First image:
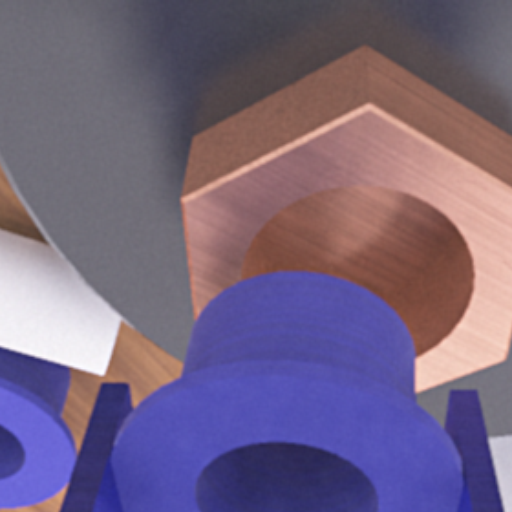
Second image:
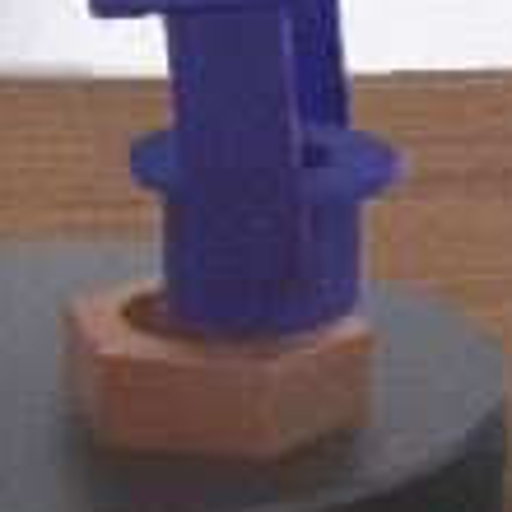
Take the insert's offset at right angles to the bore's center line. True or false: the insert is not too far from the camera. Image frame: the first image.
False
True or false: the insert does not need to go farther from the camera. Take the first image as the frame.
True
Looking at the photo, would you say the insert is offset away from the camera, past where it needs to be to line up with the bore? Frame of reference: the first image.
Yes
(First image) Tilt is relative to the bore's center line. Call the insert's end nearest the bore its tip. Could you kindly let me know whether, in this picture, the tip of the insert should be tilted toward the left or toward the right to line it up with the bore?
The tip should be tilted toward the left.
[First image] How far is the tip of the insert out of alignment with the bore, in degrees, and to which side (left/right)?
3 degrees, right
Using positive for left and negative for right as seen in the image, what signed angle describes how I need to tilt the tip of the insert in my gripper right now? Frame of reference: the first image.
3°
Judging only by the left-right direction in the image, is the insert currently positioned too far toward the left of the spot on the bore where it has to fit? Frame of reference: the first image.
Yes
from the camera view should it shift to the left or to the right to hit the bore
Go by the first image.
to the right
